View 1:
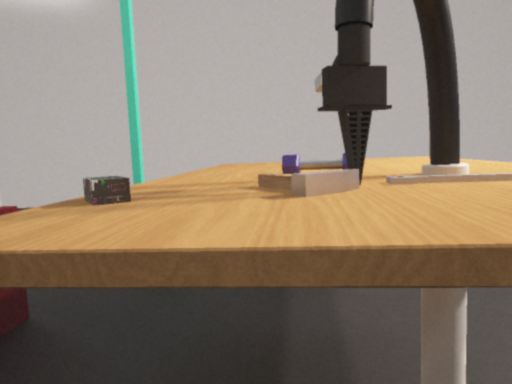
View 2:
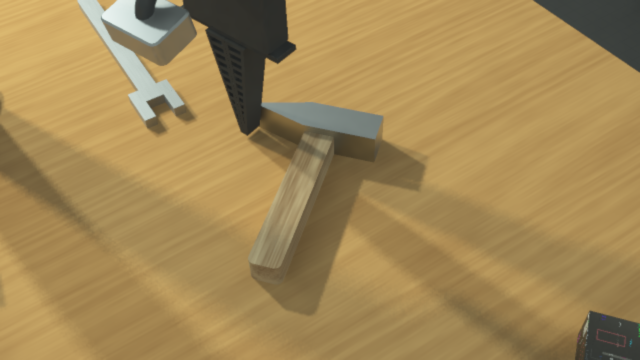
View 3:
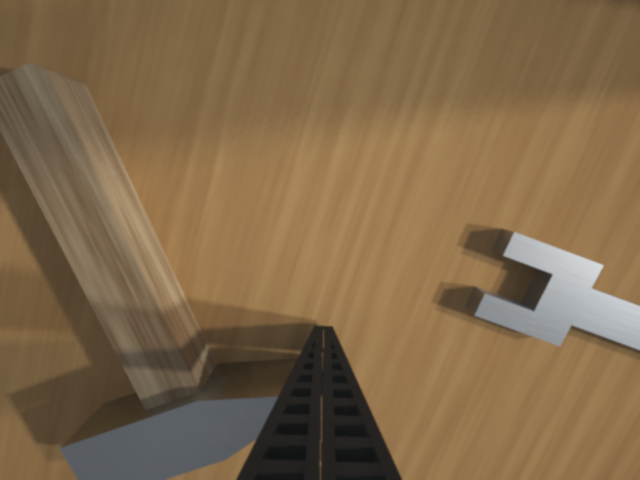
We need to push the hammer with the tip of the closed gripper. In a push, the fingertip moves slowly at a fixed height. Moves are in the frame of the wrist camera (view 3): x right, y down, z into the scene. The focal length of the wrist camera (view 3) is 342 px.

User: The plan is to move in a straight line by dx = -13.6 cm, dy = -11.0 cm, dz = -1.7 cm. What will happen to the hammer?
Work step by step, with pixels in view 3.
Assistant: The push goes from [323, 342] to [18, 106].
In view 3, it goes mostly left.
The center of mass is at [180, 407]. Projected to the push's height, it's at [188, 394].
The push's line passes above the center of mass.
Pushing left, above the center of mass, turns it counterclockwise.
Answer: It slides, and turns counterclockwise by about 15° (seen from above).
